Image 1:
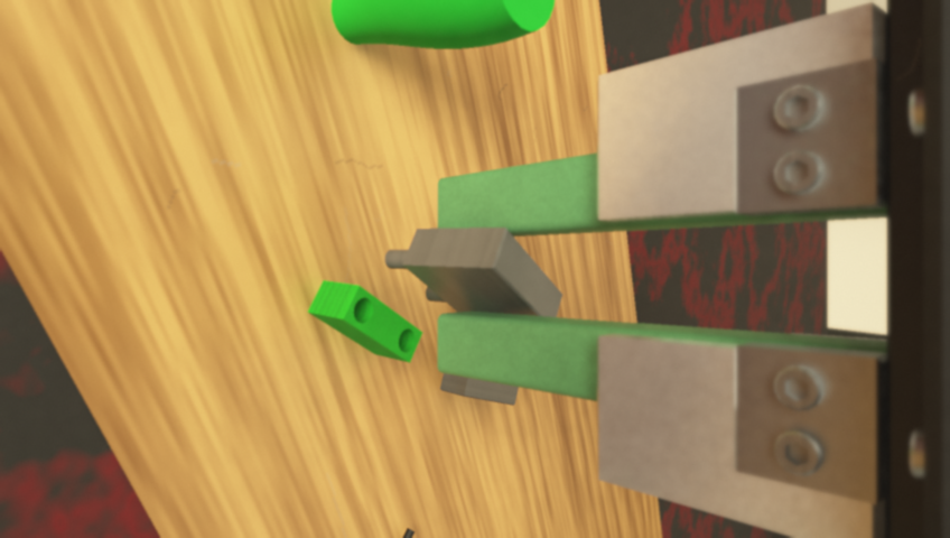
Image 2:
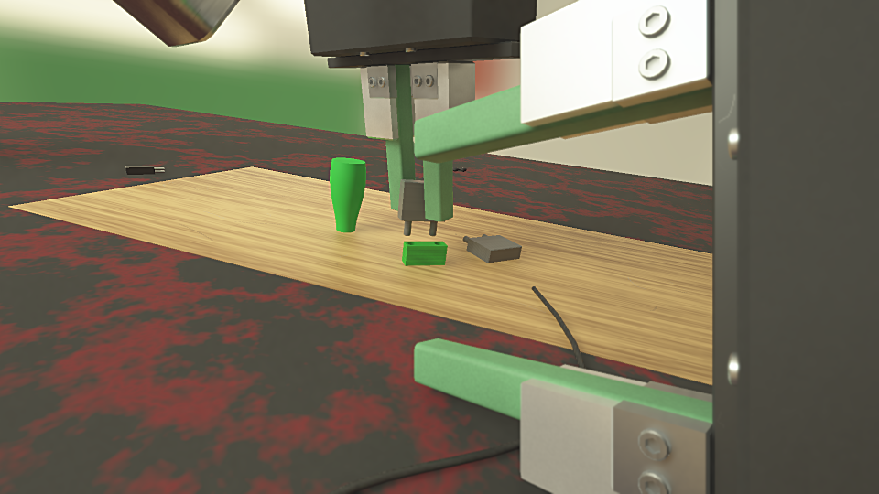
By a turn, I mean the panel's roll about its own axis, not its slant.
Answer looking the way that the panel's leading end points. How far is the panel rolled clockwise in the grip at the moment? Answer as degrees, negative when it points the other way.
+29

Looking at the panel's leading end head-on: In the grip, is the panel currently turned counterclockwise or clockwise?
counterclockwise
